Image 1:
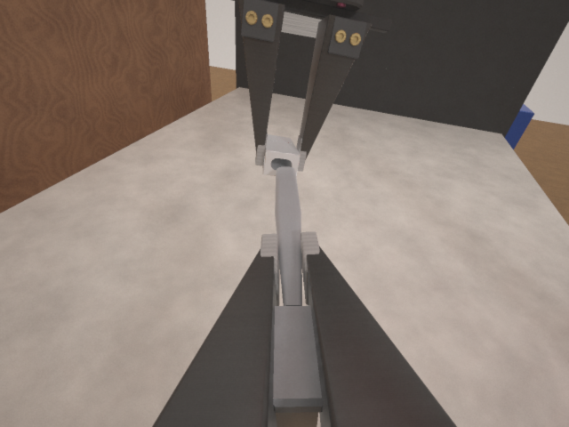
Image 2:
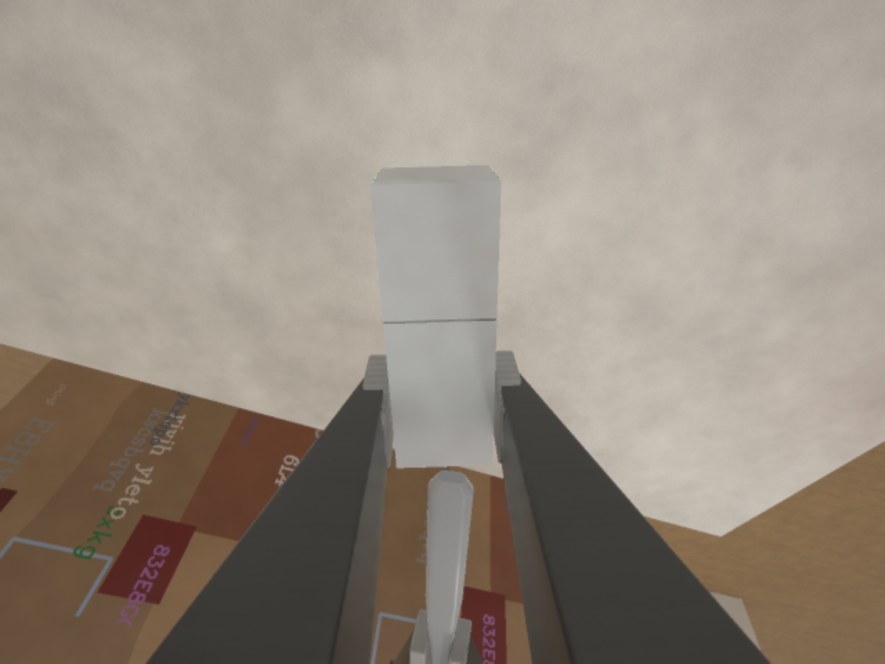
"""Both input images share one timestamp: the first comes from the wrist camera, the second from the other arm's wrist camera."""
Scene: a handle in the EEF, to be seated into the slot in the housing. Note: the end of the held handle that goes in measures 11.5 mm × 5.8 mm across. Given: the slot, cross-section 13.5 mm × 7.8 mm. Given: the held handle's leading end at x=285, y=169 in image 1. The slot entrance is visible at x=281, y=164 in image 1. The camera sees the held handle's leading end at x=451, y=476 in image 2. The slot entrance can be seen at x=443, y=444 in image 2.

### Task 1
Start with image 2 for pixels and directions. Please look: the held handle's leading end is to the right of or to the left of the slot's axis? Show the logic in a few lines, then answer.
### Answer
Leading end at x=451, y=476, slot at x=443, y=444
Gap along the axis ≈ 10.1 mm
Pushed straight in, it lands at x=450, y=444
Its miss has a component of 7.0 px to the right
Scale that way ≈ 4.22 px/mm
Offset = 7.0 / 4.22 = 1.7 mm
=> Right
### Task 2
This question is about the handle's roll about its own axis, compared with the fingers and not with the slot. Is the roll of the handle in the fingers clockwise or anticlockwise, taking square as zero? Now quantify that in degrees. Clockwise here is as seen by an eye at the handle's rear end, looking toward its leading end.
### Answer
Clockwise, 4 degrees
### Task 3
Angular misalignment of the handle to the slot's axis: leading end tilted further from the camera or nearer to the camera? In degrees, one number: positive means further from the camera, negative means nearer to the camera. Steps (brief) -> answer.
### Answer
Leading end at x=451, y=476
50 mm back along its center line: x=444, y=588
If it were straight, that would be at x=454, y=602
The difference has a component of 14.1 px further from the camera
At about 3.21 px/mm, that's 14.1 / 3.21 = 4.4 mm
Its rear end leans asin(4.4 / 50) = 5° that way, so its leading end points nearer to the camera
=> -5
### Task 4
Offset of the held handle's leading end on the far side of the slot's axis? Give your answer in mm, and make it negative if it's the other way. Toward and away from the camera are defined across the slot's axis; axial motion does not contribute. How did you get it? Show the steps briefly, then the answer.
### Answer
Image 2: leading end at x=451, y=476, slot at x=443, y=444
Image 1: leading end at x=285, y=169, slot at x=281, y=164
Let g be the gap along the axis, d the offset away from image 2's camera, and s the offset to the right in image 2
s ≈ 1.7 mm
In image 2 it looks 7.8 mm out along the axis: 0.76 g - 0.65 d + 0.01 s = 7.8
In image 1 it looks 3.2 mm out along the axis: 0.26 g + 0.88 d + 0.4 s = 3.2
Solving: g = 10.1 mm, d = -0.1 mm
=> -0.1
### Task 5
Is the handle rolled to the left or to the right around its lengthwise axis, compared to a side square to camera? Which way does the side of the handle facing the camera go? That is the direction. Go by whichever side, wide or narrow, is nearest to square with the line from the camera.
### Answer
Left
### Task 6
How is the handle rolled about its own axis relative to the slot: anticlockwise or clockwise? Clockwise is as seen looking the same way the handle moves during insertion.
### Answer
Anticlockwise
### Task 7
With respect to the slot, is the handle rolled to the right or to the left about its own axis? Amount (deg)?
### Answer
Left, 9 degrees
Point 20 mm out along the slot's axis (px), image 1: x=284, y=174
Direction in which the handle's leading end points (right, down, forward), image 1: [-0.01, -0.48, 0.88]
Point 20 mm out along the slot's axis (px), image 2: x=445, y=504
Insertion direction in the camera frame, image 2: [-0.03, -0.89, -0.46]
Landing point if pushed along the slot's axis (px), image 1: x=284, y=165
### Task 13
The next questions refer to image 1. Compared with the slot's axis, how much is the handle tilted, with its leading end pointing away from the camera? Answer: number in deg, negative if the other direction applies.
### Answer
-3
